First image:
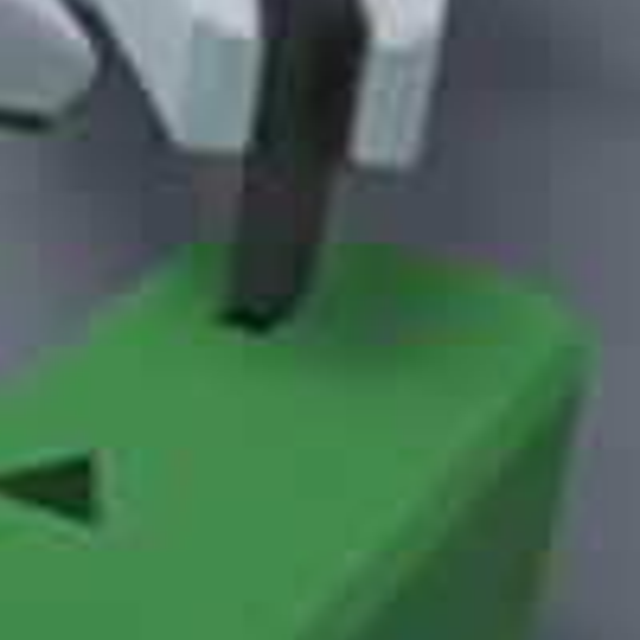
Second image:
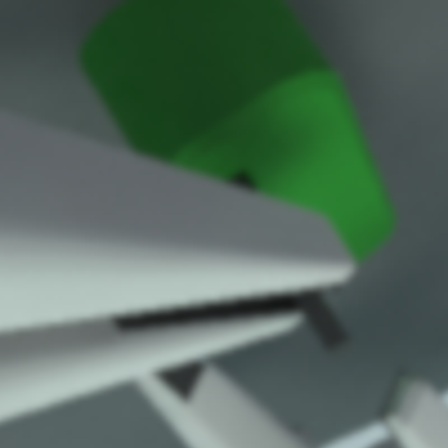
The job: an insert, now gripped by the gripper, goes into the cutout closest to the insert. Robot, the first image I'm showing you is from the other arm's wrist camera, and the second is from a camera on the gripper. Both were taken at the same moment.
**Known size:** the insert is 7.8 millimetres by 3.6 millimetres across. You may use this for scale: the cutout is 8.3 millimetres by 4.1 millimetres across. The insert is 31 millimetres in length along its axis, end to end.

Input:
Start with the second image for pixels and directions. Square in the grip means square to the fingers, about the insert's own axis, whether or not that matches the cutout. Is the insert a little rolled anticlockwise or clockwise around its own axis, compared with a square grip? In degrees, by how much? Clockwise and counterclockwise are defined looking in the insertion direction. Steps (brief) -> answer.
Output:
Across its leading end, its midline runs from [228, 191] to [248, 179]
Square in the fingers, that would run from [230, 192] to [245, 177]
So it's rolled about 28° clockwise
Answer: 28° clockwise
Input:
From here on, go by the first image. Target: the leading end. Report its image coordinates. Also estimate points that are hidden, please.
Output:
[270, 293]
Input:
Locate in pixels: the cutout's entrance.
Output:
[261, 308]
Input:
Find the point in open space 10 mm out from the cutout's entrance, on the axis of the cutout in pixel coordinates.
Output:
[279, 181]
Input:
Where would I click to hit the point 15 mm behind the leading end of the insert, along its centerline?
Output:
[300, 98]
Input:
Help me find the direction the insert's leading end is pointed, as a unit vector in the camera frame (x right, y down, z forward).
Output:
[-0.04, 0.89, 0.45]
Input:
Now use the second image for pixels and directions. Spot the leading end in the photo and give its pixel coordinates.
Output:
[238, 185]
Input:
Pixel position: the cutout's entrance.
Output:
[240, 185]
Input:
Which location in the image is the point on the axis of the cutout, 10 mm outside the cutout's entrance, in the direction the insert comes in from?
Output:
[273, 237]
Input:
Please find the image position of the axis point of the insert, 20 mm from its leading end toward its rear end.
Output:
[304, 291]
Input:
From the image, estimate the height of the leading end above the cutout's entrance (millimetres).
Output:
0.5
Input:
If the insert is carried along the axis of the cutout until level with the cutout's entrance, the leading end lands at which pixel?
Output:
[236, 183]
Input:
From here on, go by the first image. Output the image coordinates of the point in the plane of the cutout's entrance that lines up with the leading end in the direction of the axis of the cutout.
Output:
[269, 299]
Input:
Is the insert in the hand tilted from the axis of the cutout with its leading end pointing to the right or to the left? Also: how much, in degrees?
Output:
0°
